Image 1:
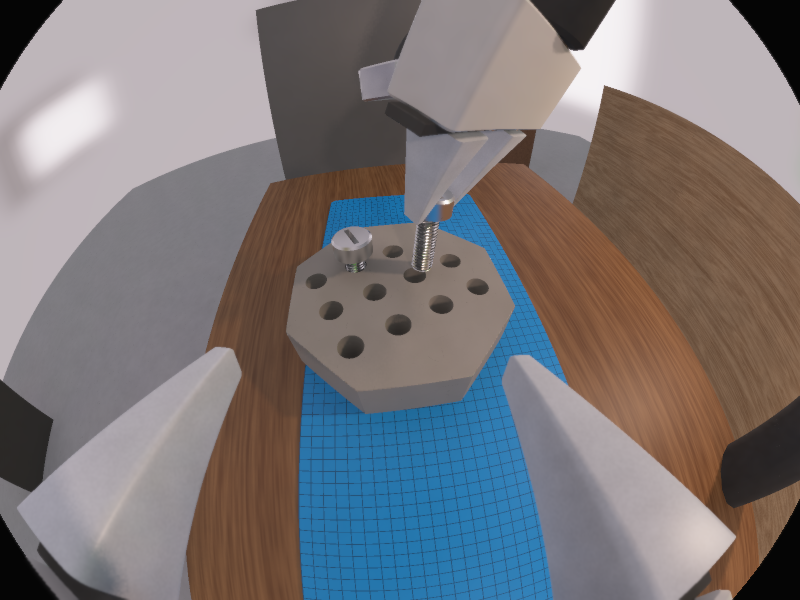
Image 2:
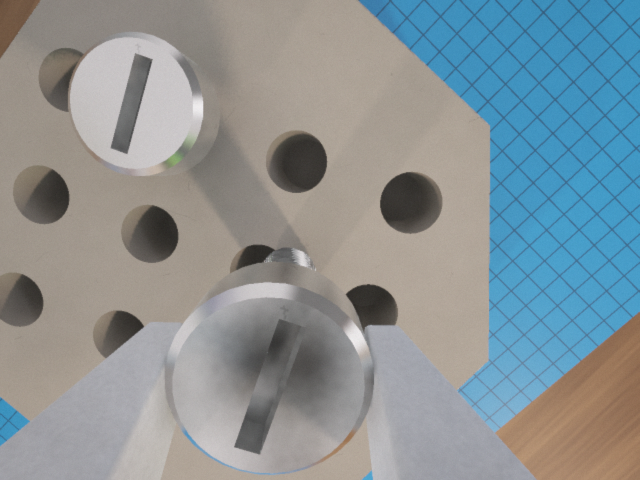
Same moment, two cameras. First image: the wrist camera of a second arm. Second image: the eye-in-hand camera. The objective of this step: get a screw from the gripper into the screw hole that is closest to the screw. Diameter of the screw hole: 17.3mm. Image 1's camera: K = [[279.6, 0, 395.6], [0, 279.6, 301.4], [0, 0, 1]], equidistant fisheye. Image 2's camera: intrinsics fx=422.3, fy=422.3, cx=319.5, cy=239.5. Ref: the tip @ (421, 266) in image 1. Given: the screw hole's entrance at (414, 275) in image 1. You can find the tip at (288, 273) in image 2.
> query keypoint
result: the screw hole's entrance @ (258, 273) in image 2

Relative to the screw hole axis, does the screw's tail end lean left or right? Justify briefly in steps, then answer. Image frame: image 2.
Tip at (288, 273)
50 mm back along its center line: (275, 351)
If it were straight, that would be at (248, 341)
The difference has a component of 26.8 px right
At about 5.84 px/mm, that's 26.8 / 5.84 = 4.6 mm
Its tail end leans asin(4.6 / 50) = 5° that way, so its tip points left
Answer: Right

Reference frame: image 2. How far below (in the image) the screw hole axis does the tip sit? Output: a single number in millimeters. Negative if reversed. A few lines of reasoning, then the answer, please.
Tip at (288, 273), screw hole at (258, 273)
Gap along the axis ≈ 2.5 mm
Pushed straight in, it lands at (289, 271)
Its miss has a component of 2.4 px up in the image
Scale that way ≈ 3.34 px/mm
Offset = 2.4 / 3.34 = 0.7 mm
Answer: -0.7

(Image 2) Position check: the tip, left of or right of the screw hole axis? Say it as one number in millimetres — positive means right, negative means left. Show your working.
Tip at (288, 273), screw hole at (258, 273)
Gap along the axis ≈ 2.5 mm
Pushed straight in, it lands at (289, 271)
Its miss has a component of 30.8 px right
Scale that way ≈ 3.39 px/mm
Offset = 30.8 / 3.39 = 9.1 mm
Answer: +9.1

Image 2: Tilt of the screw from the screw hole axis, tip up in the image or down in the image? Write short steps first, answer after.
Tip at (288, 273)
50 mm back along its center line: (275, 351)
If it were straight, that would be at (248, 341)
The difference has a component of 9.2 px down in the image
At about 5.6 px/mm, that's 9.2 / 5.6 = 1.6 mm
Its tail end leans asin(1.6 / 50) = 2° that way, so its tip points up in the image
Answer: Up
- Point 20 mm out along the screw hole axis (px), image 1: (415, 254)
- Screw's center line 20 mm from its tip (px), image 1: (424, 244)
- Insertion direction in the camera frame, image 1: [0.02, 0.66, 0.75]
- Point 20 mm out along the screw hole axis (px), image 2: (242, 292)
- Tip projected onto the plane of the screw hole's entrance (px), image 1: (421, 268)

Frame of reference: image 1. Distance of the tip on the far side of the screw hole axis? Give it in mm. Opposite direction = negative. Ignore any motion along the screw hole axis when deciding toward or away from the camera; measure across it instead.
+7.8

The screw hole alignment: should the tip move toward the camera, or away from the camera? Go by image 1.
Toward

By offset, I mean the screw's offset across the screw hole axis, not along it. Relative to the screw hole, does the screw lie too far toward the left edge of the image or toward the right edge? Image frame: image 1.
It lies too far toward the right edge.

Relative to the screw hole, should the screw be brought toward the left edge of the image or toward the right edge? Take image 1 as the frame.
It should be brought toward the left edge.
